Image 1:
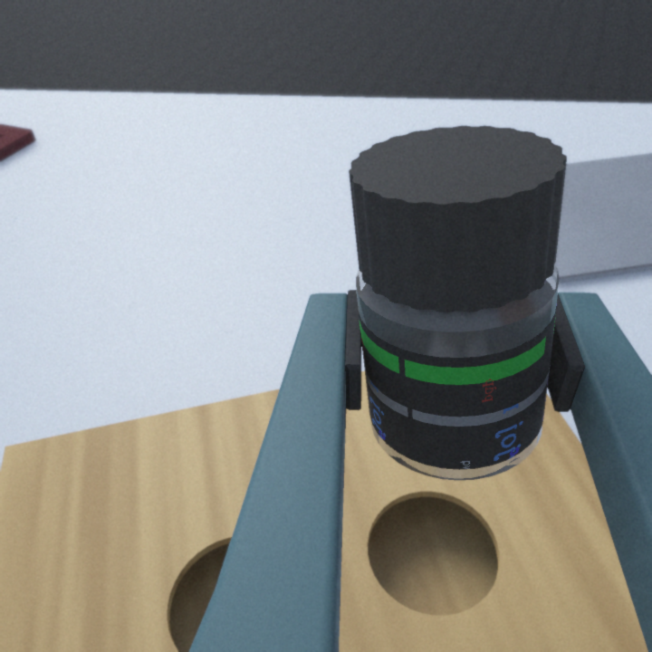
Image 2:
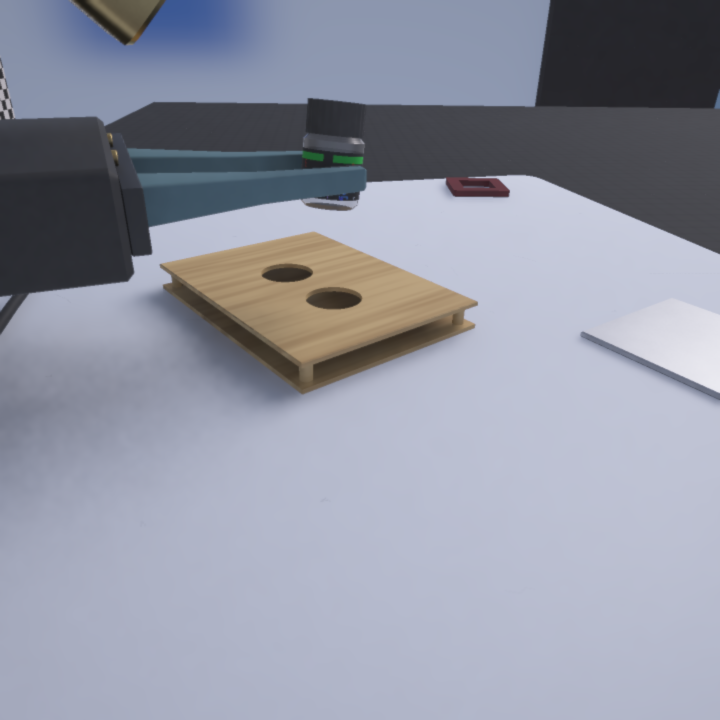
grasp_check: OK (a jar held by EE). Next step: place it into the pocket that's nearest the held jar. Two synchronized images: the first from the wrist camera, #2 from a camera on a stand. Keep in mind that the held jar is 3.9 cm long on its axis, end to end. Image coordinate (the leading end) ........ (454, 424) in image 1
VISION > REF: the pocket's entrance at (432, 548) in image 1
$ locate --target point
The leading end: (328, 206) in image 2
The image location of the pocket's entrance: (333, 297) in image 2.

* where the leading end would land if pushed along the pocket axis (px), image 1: (433, 558)
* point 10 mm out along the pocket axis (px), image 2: (333, 276)
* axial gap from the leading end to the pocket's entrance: 39.8 mm
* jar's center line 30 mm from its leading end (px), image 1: (454, 235)
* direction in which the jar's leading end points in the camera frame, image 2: [-0.10, 0.92, 0.37]

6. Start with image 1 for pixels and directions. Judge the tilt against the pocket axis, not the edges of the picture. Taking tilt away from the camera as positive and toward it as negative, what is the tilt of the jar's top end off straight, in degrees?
+6°

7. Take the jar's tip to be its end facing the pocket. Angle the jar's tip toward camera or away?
away
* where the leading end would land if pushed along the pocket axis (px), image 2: (329, 298)

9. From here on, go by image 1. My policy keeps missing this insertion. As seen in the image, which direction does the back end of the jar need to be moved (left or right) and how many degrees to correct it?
Right, 6 degrees

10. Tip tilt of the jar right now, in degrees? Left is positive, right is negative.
-6°
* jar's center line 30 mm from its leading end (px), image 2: (335, 126)

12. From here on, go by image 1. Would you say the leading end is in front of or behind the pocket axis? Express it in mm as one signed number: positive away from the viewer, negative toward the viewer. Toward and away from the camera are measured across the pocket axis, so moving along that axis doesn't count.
-1.9

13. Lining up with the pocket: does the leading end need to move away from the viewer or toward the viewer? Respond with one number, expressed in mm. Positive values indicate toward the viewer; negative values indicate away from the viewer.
-1.9

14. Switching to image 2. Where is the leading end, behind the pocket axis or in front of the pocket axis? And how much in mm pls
in front, 0.6 mm

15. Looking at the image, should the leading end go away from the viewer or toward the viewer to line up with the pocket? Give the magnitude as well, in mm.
away, 0.6 mm
